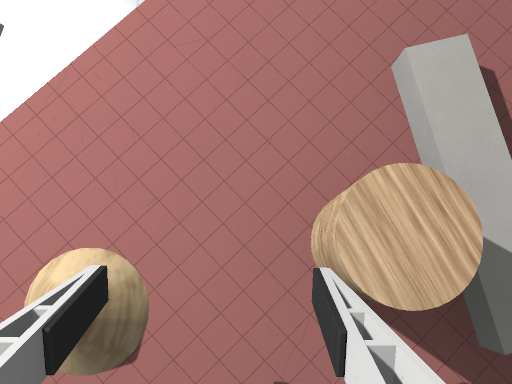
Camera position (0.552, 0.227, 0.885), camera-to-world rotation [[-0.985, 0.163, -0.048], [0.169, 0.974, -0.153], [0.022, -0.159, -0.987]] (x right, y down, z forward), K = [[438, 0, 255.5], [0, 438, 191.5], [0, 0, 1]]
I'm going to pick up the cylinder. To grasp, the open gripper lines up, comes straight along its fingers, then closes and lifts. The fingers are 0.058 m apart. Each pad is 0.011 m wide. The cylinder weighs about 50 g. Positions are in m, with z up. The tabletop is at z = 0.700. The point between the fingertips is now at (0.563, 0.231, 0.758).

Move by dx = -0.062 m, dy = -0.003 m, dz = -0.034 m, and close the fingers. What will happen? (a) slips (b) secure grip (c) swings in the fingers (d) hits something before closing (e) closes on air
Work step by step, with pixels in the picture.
Open fingertips: (305, 240) and (461, 242)
Their height above the table: 0.023 m
Way in: clear.
The fingers overlap it by 0.034 m from their tips.
Width at the pads: 0.044 m
Once gripped, the pads press on it head-on.
Weight: about 50 g
Center of mass: (382, 239)
The pads can hold that.
Answer: b

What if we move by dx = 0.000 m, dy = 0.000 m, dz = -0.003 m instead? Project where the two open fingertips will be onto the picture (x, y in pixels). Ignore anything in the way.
(111, 282) and (310, 284)

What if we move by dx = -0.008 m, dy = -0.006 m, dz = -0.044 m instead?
(163, 258) and (313, 260)

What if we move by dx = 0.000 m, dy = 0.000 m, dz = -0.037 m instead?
(139, 278) and (297, 279)

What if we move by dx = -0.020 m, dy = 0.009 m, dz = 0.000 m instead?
(181, 301) and (384, 303)

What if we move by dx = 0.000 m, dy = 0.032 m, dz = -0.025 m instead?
(143, 376) and (318, 377)

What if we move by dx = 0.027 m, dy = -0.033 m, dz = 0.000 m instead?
(4, 185) and (203, 188)

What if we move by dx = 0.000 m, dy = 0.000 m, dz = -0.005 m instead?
(113, 280) and (309, 282)
